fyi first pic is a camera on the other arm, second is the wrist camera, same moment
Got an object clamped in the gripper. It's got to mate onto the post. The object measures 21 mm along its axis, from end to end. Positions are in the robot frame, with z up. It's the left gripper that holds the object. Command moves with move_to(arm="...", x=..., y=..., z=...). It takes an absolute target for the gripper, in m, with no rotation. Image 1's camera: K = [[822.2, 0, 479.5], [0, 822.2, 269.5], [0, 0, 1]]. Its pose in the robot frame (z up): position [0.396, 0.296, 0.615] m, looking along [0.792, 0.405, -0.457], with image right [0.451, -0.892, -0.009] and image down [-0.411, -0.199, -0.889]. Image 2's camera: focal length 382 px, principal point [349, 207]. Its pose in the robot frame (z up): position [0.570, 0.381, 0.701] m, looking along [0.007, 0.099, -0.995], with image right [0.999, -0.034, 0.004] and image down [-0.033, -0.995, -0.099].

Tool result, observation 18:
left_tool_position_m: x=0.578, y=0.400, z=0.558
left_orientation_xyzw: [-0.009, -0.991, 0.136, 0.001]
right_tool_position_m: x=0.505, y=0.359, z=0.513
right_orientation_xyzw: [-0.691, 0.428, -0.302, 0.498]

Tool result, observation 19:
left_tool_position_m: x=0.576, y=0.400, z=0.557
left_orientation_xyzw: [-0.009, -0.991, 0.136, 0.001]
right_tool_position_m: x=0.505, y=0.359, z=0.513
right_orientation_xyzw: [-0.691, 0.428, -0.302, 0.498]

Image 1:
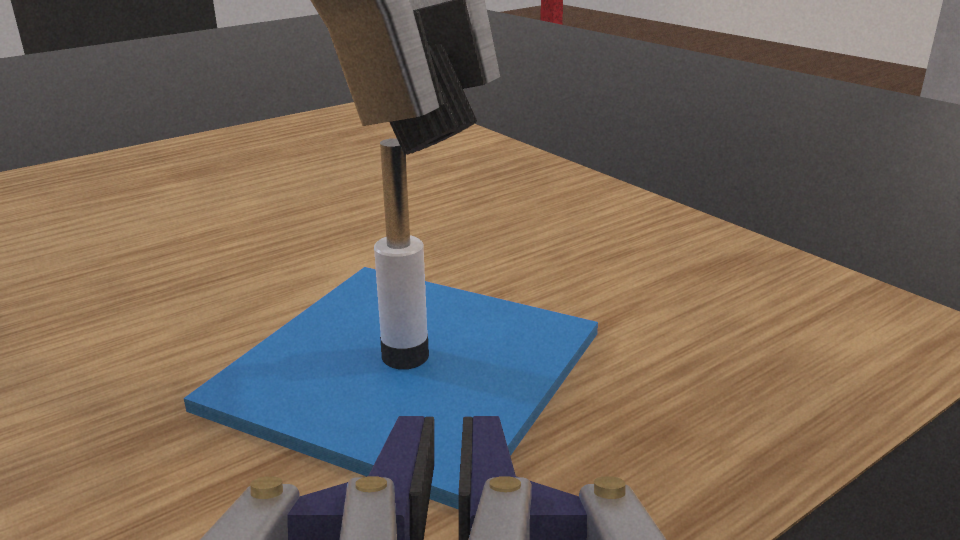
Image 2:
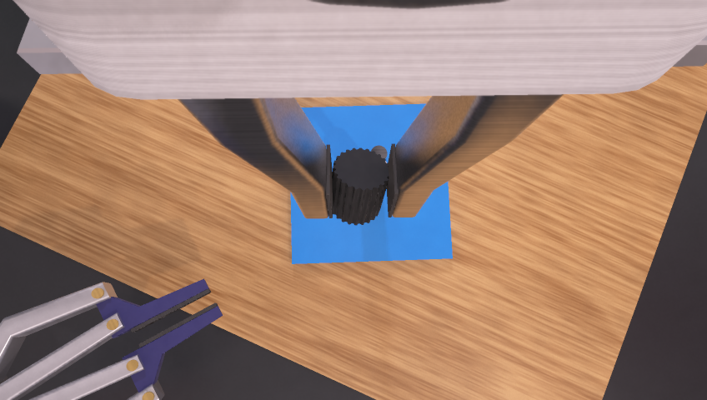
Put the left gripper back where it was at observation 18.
move_to(arm="left", x=0.578, y=0.400, z=0.558)
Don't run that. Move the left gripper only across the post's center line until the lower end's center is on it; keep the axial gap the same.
move_to(arm="left", x=0.587, y=0.422, z=0.557)
